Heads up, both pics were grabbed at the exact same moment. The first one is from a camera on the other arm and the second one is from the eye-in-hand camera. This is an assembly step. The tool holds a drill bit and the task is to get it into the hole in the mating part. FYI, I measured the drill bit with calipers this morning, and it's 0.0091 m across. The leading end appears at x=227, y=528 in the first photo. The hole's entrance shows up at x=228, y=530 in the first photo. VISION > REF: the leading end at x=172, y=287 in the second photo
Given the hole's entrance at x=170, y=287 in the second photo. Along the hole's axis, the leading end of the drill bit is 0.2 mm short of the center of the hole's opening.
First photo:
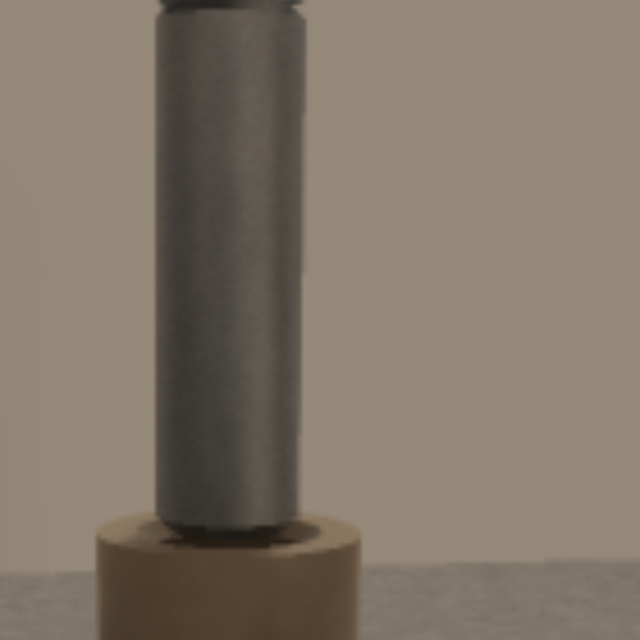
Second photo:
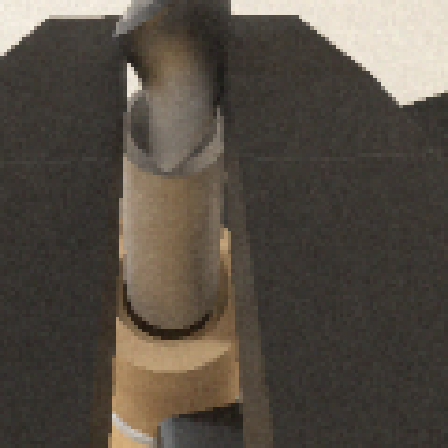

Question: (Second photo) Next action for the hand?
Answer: It's lined up and straight, so push it straight in.
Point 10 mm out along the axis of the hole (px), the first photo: x=230, y=373
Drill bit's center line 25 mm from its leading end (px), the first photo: x=230, y=126
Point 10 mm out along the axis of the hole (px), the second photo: x=170, y=242
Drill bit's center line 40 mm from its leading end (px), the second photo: x=173, y=69
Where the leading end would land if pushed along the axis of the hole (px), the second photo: x=172, y=287
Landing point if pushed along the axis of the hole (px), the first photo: x=227, y=531
